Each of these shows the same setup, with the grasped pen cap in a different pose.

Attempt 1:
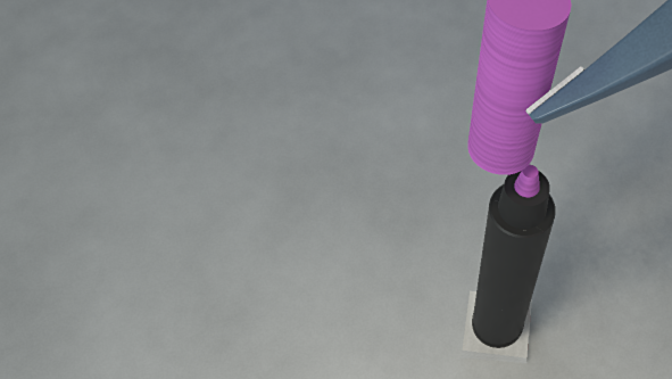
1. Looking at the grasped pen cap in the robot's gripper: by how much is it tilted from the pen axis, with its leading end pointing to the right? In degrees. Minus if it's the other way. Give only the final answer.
-1.4
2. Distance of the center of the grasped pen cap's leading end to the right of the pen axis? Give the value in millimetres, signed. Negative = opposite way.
-9.7
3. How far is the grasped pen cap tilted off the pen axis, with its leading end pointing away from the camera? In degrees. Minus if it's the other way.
-2.4
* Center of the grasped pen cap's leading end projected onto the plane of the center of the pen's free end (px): (499, 158)
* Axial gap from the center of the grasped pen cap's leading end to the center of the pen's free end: 5.8 mm

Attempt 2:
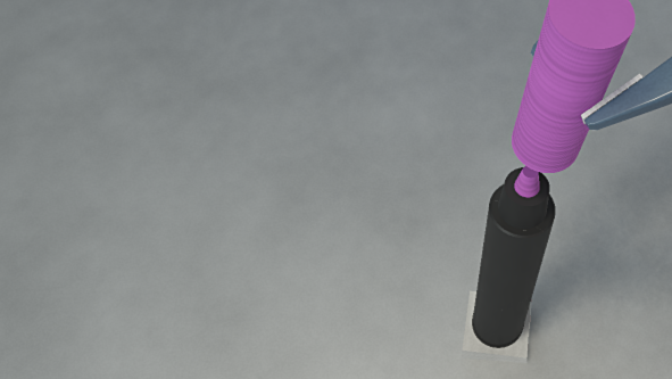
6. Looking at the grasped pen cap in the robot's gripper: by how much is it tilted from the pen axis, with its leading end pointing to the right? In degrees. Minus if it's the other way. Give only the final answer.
-3.5
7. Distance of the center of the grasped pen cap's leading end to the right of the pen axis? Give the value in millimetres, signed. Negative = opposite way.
+2.5
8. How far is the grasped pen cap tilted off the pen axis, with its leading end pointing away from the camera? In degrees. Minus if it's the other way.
+4.2
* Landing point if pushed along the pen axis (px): (539, 167)
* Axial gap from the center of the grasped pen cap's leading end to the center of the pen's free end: 12.4 mm

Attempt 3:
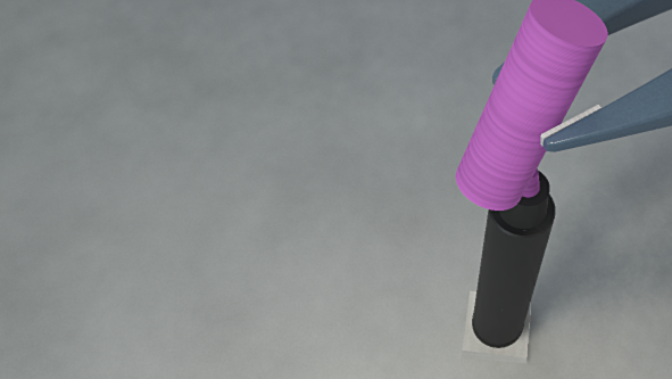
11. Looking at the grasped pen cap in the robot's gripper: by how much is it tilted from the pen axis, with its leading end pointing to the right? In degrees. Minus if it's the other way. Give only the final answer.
-13.0
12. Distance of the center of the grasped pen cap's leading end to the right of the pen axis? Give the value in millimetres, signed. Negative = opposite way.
-11.3
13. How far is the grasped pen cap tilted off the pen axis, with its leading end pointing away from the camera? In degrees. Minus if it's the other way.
-15.2
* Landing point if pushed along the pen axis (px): (486, 197)
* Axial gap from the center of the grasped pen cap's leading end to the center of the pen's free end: 6.8 mm

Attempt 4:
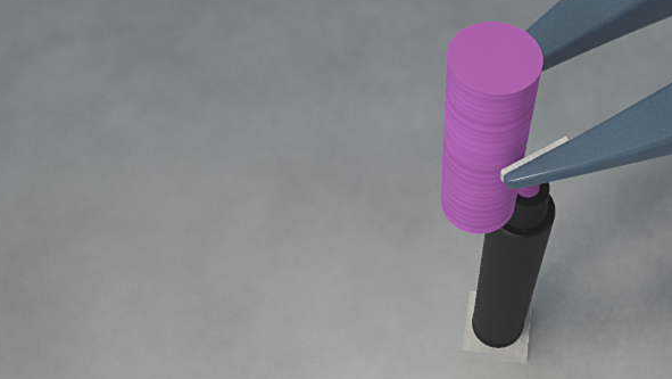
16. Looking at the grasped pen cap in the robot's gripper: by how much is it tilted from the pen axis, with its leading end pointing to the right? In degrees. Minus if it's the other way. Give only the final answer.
0.0
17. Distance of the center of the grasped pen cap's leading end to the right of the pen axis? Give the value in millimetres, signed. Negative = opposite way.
-13.1
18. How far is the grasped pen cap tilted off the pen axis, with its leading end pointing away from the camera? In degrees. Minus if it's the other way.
0.0
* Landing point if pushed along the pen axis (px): (474, 229)
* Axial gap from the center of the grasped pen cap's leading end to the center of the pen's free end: 15.3 mm
